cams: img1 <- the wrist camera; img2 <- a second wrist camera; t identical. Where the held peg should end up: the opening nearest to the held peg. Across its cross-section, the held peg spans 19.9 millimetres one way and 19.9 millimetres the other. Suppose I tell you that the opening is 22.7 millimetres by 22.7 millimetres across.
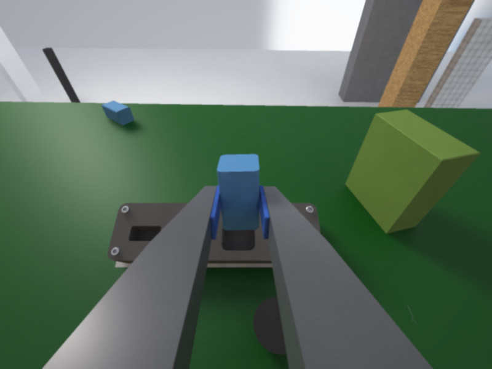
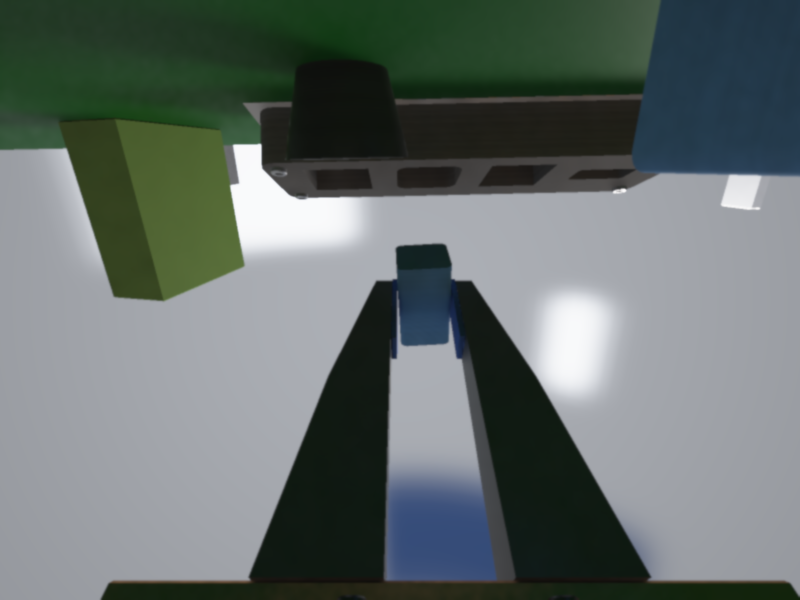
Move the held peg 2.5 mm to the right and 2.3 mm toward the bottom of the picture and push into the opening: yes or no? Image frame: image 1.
No. That move goes the wrong way. Tilt the held peg's rear end 34 degrees toward the bottom of the picture, pivoting on its leading end. Shift the held peg 2.5 mm to the left and 2.3 mm toward the bottom of the picture. Then guide it straight in.

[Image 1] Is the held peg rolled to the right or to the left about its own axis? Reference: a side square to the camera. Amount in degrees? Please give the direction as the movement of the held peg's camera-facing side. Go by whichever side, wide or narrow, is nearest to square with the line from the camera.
left, 3 degrees
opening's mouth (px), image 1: (238, 233)
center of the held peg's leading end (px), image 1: (241, 218)
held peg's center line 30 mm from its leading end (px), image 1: (239, 172)
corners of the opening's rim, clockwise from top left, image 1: (222, 217), (254, 217), (255, 250), (221, 250)
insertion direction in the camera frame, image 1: [0.00, 0.42, 0.91]
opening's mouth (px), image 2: (427, 178)
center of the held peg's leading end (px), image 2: (422, 255)
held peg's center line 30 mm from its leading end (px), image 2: (423, 319)
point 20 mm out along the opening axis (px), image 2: (429, 232)
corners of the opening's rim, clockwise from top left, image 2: (396, 167), (464, 166), (453, 187), (396, 188)
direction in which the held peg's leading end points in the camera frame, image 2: [-0.05, -0.83, -0.56]
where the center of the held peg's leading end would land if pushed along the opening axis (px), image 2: (420, 180)
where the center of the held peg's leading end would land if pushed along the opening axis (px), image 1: (242, 230)

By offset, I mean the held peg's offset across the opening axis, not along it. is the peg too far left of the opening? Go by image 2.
yes

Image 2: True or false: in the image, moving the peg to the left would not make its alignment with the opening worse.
False
